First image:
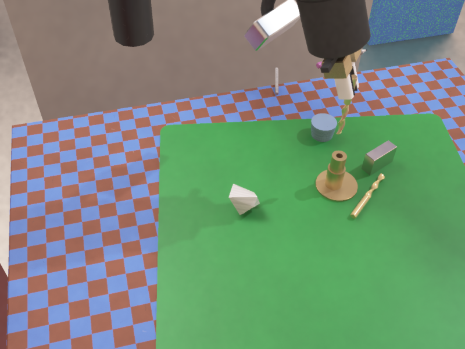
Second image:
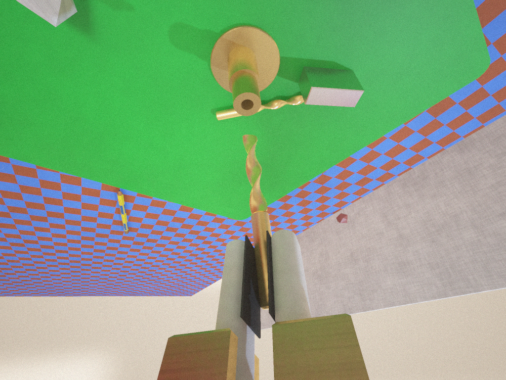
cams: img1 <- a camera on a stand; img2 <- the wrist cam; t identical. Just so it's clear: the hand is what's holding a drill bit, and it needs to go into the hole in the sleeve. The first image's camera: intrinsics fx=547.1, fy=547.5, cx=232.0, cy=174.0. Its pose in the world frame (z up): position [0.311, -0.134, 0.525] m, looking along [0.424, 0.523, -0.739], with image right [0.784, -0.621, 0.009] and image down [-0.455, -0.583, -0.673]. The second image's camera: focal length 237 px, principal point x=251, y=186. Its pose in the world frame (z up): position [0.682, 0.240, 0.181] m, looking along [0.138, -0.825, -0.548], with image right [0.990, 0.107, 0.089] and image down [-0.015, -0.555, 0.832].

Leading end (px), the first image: x=339, y=132
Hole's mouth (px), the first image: x=339, y=155
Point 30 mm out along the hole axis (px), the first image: x=343, y=137
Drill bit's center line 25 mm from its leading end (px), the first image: x=343, y=116
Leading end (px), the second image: x=249, y=136
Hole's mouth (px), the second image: x=247, y=104
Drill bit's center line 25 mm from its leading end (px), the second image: x=254, y=175
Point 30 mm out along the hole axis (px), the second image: x=251, y=138
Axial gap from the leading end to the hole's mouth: 34.6 mm
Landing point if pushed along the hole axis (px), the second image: x=244, y=96
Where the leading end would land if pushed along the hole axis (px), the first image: x=334, y=153
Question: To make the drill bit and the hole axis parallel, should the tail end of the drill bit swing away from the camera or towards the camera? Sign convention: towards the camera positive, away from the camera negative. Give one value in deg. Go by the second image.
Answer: +2
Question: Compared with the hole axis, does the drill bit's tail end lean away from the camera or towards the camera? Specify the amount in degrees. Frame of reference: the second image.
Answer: 2° away
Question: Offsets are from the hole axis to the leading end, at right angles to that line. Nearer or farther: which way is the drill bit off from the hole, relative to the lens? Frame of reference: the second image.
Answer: Nearer
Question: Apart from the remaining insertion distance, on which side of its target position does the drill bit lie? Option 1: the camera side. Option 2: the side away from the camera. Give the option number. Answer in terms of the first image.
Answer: 2
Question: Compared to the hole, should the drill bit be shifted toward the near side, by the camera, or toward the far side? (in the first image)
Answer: Toward the near side, 1.8 mm.
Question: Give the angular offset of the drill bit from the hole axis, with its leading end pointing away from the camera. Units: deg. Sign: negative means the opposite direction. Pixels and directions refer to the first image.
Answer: +1
